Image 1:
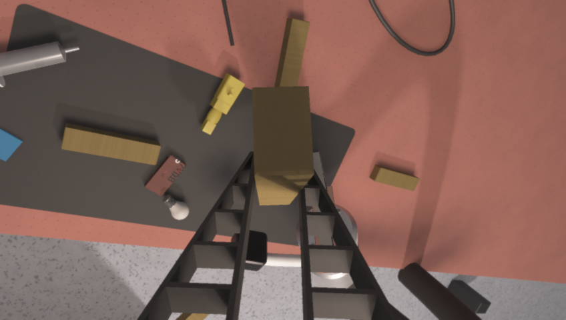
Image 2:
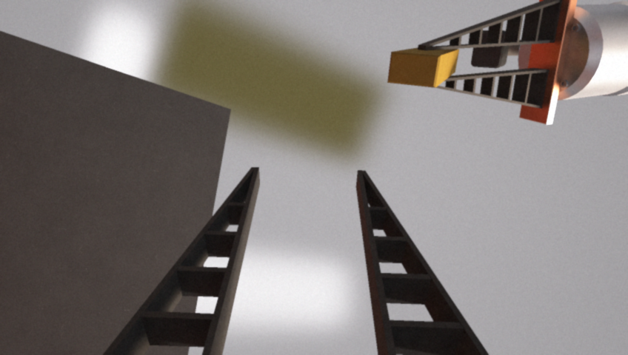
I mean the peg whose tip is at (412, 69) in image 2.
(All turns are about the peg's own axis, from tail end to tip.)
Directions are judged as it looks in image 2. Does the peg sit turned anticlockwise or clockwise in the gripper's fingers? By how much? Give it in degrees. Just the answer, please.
clockwise, 4°
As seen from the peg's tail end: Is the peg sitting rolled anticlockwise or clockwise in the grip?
anticlockwise
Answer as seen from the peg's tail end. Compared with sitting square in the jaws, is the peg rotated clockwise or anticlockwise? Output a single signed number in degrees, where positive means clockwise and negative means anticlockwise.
-4
